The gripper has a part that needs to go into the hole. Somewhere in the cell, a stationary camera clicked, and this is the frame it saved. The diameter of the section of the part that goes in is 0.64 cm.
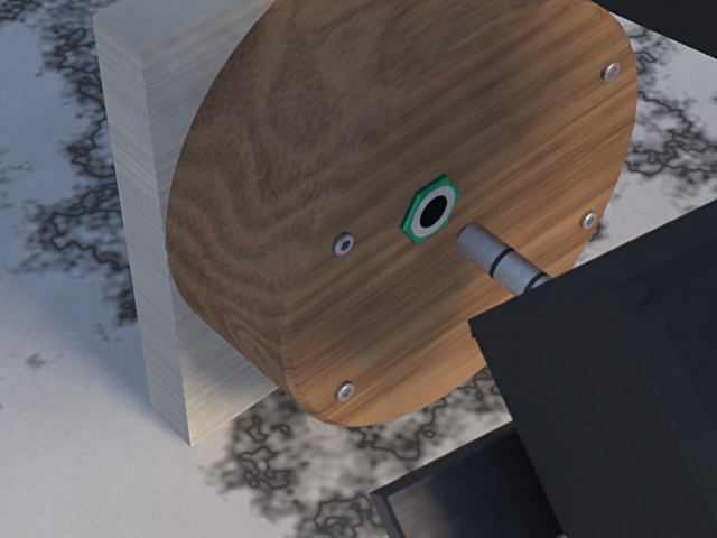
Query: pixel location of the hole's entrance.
[433, 211]
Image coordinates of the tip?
[464, 234]
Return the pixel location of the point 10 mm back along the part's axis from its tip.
[506, 265]
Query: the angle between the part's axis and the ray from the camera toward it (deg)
65 degrees
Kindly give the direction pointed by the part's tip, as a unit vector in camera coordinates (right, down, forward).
[-0.69, -0.56, 0.46]
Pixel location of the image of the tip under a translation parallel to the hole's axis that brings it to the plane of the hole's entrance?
[438, 215]
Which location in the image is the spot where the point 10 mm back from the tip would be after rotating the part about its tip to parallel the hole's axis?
[505, 264]
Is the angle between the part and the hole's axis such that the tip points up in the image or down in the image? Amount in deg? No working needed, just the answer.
0 degrees
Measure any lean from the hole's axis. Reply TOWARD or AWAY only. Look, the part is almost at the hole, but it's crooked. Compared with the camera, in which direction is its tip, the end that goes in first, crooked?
TOWARD
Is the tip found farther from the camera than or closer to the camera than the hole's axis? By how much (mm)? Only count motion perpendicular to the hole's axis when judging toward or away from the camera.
Farther, 2.2 mm
